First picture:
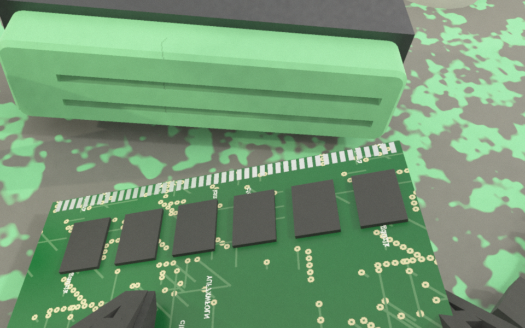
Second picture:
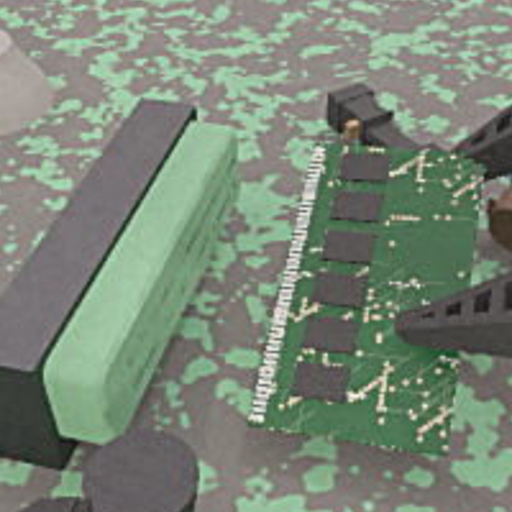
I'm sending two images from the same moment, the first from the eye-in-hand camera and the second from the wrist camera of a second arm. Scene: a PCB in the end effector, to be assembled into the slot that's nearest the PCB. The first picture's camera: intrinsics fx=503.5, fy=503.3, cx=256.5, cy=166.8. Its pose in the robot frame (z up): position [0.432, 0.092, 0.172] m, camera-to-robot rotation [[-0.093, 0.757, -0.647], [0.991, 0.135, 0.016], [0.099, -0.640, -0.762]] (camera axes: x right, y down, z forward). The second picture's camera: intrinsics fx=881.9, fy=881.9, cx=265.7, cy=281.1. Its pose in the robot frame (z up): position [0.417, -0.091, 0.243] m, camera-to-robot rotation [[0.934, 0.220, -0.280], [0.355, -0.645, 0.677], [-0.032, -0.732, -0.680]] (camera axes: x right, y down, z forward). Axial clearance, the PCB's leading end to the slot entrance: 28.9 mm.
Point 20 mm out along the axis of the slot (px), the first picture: (219, 141)

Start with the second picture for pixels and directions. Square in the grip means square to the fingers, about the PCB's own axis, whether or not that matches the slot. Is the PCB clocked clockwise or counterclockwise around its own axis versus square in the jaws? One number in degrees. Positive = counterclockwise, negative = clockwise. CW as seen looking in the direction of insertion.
13
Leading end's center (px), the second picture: (283, 274)
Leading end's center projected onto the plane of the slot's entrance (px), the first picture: (221, 98)
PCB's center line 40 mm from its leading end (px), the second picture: (423, 288)
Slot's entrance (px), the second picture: (188, 250)

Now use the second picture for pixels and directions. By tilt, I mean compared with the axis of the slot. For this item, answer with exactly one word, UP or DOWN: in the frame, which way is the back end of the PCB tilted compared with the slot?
UP
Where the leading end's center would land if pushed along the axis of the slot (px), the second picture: (189, 259)
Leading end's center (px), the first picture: (216, 174)
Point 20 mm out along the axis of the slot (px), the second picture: (253, 260)

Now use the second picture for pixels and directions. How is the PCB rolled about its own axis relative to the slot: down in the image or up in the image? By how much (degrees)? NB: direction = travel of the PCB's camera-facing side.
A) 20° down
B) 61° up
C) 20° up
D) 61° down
A
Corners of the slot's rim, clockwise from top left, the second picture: (233, 158), (233, 165), (131, 367), (129, 359)
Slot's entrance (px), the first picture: (222, 90)
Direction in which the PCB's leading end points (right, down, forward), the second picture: [-0.96, -0.10, 0.27]
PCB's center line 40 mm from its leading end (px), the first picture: (206, 317)

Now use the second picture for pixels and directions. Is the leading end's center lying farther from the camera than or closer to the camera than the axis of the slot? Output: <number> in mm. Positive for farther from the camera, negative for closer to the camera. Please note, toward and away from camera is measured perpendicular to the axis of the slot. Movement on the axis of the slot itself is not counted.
2.0

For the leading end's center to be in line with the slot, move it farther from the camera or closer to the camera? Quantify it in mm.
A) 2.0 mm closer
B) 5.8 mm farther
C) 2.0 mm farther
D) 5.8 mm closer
A
